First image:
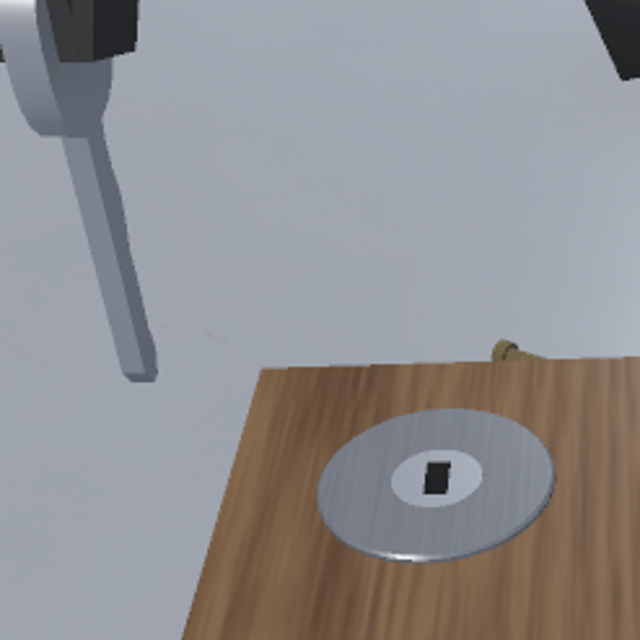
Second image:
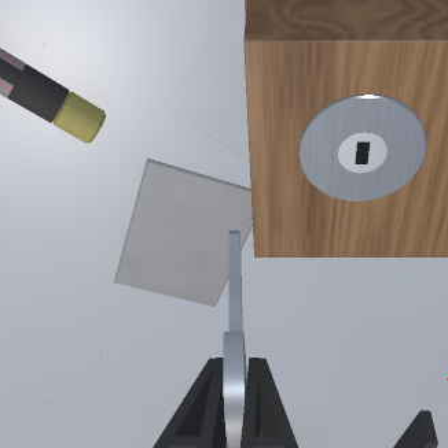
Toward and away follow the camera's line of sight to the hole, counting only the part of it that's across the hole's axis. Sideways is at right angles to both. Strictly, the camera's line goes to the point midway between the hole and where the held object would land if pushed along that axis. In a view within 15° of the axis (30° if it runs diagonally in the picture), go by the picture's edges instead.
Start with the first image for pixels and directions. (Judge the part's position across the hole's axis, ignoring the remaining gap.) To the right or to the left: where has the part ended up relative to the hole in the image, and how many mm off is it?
To the left, 31.6 mm

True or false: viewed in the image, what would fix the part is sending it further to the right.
True

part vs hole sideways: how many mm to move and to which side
31.6 mm, right

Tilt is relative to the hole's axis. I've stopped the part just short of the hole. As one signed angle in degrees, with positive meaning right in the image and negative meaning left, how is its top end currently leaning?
4°

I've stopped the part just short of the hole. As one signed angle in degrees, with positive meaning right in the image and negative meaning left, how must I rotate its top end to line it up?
-4°
